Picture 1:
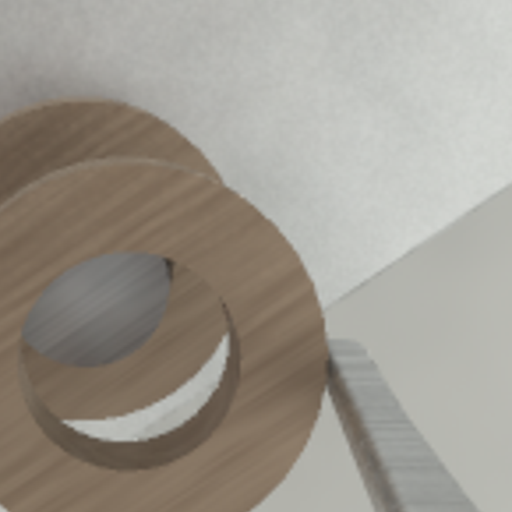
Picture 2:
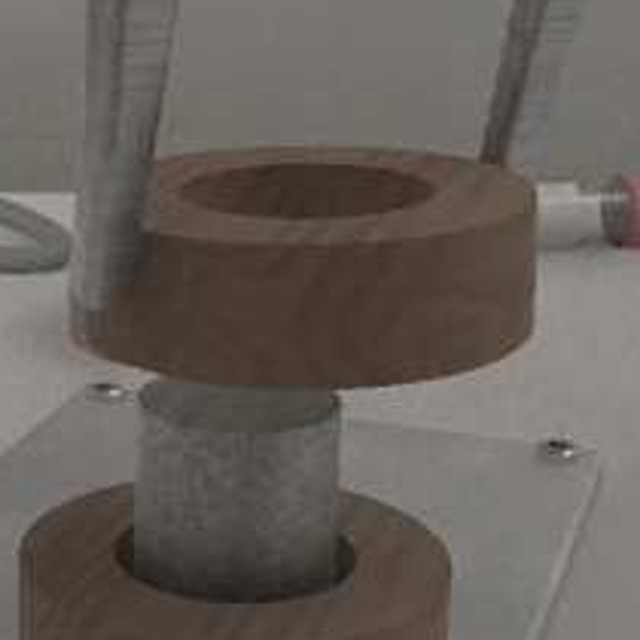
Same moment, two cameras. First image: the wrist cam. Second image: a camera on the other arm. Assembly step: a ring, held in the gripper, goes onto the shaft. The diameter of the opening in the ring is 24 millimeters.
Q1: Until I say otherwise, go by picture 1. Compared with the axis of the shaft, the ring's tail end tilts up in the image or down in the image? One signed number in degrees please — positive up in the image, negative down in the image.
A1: 2

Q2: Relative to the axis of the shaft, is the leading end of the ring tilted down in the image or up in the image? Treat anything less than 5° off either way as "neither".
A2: neither

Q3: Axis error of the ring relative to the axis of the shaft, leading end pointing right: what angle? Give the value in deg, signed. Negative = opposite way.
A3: 1

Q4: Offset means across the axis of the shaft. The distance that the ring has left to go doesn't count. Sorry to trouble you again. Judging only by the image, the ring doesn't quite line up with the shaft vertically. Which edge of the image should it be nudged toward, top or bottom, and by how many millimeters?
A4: Top, 4.8 mm

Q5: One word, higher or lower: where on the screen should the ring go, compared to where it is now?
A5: higher
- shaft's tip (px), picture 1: [87, 287]
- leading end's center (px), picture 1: [124, 340]
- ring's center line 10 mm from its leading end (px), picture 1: [127, 357]
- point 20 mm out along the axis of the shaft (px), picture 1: [93, 321]
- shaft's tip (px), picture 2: [239, 398]
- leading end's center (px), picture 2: [307, 322]
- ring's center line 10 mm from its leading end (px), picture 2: [306, 219]
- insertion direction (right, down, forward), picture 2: [-0.02, 0.97, 0.25]
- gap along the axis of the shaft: 8.2 mm
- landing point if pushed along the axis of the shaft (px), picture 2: [303, 404]
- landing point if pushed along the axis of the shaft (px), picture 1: [120, 326]
